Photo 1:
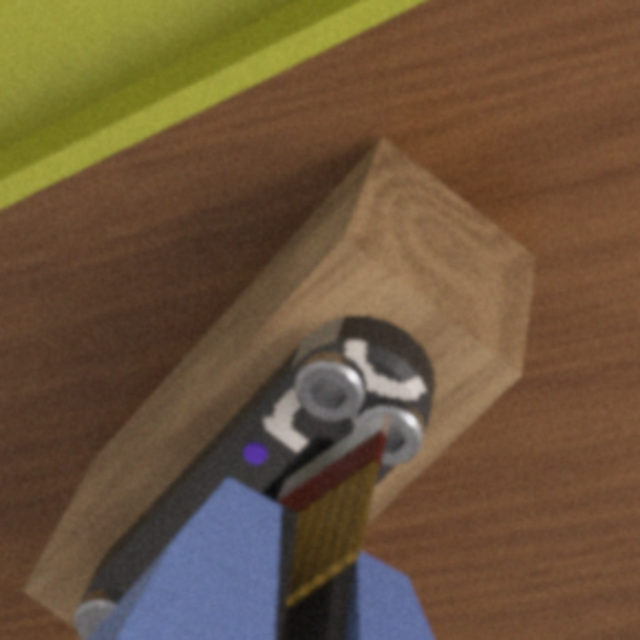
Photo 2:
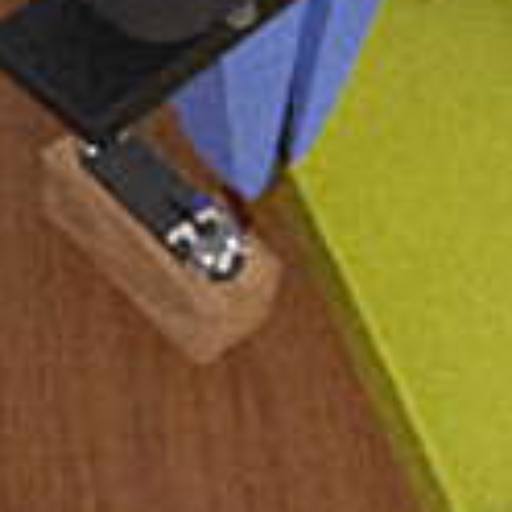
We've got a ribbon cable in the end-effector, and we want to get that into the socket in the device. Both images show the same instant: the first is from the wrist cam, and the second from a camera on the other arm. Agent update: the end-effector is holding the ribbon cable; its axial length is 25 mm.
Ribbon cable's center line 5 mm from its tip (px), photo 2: (234, 208)
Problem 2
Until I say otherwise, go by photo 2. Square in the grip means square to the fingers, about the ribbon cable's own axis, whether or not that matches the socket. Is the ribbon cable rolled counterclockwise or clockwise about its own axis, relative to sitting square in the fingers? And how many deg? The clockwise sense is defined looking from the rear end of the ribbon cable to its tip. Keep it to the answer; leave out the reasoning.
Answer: Clockwise, 19 degrees
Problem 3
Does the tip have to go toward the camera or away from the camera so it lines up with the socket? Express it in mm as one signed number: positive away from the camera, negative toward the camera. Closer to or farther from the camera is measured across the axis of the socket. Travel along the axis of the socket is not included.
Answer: 6.2
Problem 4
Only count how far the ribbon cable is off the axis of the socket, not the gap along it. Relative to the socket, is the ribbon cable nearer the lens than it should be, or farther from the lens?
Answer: Nearer
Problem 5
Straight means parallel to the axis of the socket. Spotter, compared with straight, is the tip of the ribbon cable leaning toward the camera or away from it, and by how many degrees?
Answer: Away from the camera, 5°
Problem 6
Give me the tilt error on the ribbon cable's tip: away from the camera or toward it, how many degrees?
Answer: Away from the camera, 5°
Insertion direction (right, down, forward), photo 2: [-0.02, 0.46, 0.89]
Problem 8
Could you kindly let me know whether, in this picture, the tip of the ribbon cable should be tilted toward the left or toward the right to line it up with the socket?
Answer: The tip should be tilted toward the right.
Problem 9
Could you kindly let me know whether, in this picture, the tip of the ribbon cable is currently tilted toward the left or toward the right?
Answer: The tip is tilted toward the left.
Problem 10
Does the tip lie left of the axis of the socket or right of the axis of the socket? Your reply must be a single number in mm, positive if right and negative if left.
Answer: 8.6
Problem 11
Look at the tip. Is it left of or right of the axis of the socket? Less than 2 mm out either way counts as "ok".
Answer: Right
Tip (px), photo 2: (225, 221)
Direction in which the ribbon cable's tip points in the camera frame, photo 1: [0.07, -0.09, 0.99]
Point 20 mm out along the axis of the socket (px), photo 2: (191, 148)
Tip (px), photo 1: (337, 449)
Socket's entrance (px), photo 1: (290, 477)
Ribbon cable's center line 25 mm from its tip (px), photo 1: (294, 595)
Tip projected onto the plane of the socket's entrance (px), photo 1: (352, 399)
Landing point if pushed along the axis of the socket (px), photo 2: (221, 242)
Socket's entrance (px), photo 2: (183, 211)
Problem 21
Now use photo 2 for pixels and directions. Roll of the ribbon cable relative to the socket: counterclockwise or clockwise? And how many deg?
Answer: Clockwise, 14 degrees
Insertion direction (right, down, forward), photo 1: [0.15, -0.33, 0.93]
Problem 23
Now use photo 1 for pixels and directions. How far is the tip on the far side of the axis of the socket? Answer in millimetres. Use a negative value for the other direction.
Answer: -10.1
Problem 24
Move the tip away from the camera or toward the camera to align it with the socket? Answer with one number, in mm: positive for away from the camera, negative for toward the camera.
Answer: 10.1
